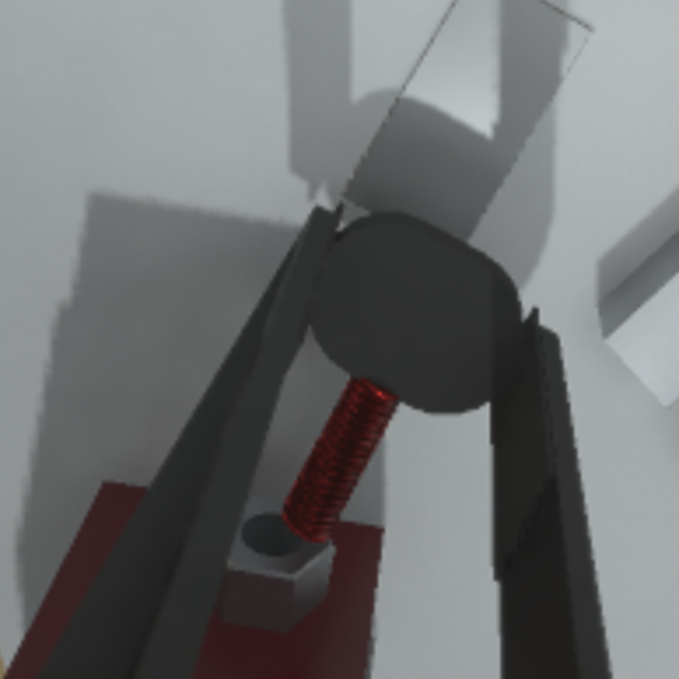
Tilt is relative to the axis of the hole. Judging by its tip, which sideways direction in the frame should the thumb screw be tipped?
Right

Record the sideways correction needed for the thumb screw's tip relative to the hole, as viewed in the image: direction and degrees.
Right, 19°

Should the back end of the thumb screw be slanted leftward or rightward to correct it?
It should be slanted leftward.

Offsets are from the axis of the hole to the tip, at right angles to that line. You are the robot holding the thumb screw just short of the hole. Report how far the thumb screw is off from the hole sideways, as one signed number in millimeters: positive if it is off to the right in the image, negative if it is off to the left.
+4 mm
